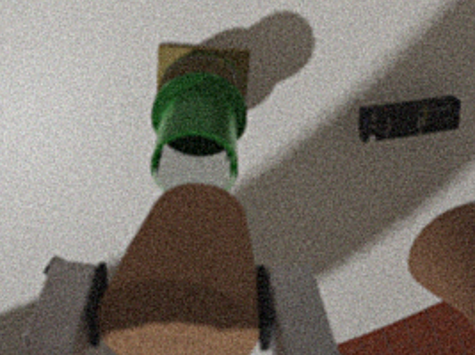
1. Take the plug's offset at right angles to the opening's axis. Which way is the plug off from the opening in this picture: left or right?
right
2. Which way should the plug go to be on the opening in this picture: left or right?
left
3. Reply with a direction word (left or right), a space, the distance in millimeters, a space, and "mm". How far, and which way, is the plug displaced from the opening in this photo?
right 2.5 mm
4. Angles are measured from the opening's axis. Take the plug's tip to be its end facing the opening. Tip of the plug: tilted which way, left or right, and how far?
3° to the right
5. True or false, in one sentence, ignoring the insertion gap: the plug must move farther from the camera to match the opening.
True, it must move farther from the camera.
